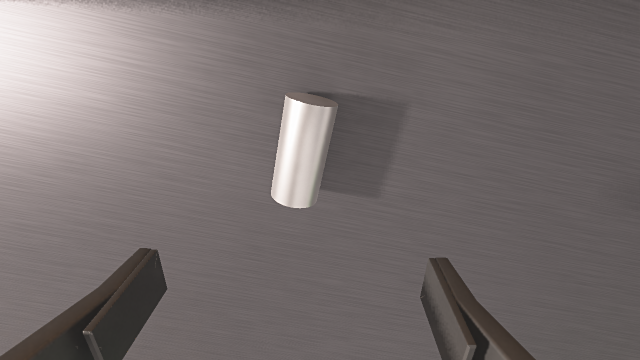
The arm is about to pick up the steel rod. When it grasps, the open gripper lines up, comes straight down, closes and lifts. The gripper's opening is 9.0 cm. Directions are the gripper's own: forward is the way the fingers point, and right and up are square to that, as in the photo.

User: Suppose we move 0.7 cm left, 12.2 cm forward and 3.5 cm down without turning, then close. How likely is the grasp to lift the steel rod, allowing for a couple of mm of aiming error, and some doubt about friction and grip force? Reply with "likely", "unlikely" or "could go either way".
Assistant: could go either way

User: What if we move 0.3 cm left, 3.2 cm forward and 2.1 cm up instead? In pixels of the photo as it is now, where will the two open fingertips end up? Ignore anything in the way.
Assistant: [184, 175] and [403, 182]

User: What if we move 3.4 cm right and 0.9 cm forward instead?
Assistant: [265, 255] and [508, 262]
